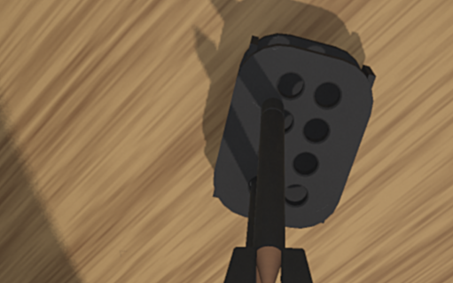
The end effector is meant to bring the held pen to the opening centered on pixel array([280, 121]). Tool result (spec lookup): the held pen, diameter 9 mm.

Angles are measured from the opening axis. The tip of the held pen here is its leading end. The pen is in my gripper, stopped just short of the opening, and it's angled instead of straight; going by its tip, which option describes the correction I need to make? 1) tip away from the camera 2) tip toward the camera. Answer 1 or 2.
1
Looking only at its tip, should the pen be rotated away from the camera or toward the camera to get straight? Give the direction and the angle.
Away from the camera, 10°
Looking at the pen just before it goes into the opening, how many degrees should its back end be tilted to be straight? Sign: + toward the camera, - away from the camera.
+10°
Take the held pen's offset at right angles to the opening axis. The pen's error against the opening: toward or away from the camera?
Toward
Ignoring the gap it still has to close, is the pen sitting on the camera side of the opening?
Yes
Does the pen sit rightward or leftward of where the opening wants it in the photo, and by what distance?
Leftward, 2.9 mm
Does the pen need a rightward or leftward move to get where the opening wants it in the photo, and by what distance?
Rightward, 2.9 mm
